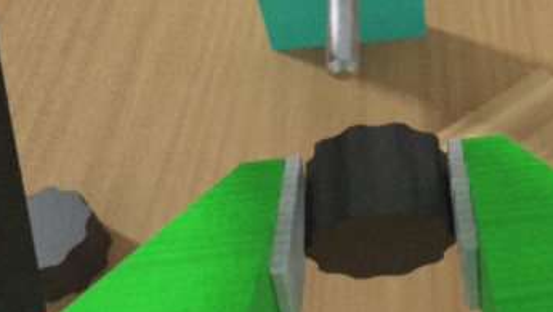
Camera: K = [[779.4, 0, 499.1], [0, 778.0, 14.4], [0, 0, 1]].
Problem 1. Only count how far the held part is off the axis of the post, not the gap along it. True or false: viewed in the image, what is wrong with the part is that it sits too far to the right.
True
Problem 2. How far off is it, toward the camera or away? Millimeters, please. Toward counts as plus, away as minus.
+3.4 mm
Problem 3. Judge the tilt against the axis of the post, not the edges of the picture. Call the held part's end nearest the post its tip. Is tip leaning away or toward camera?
toward
